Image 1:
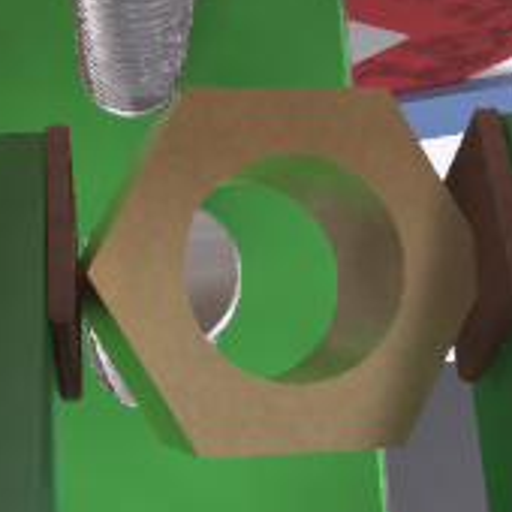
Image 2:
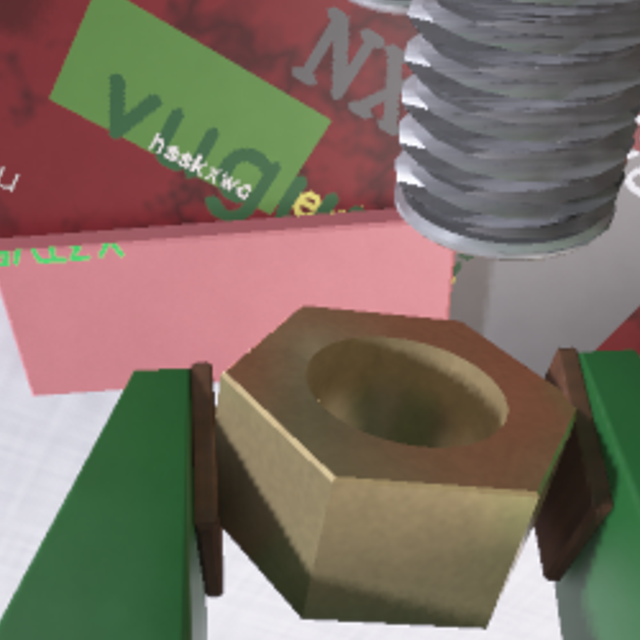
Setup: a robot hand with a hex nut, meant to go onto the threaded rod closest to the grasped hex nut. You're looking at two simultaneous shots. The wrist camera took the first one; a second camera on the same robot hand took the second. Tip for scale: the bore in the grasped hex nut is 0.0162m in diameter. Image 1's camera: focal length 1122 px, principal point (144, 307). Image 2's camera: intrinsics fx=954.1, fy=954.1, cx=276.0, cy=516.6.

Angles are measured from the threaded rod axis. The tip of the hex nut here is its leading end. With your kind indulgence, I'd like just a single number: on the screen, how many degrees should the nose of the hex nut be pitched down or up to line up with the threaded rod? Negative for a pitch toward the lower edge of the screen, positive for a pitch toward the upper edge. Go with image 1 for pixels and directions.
-7°
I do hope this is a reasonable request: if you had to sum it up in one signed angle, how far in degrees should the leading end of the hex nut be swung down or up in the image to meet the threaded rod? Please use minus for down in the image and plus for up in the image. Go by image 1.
-7°
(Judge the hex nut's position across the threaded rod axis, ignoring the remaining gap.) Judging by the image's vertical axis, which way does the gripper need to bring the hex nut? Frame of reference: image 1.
Up
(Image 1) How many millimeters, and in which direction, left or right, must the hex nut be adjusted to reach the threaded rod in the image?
6.3 mm, left
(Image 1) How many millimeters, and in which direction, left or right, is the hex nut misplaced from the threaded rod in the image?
6.3 mm, right
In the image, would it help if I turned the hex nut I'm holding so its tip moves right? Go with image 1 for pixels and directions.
Yes
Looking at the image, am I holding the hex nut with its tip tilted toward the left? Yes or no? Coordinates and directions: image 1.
Yes
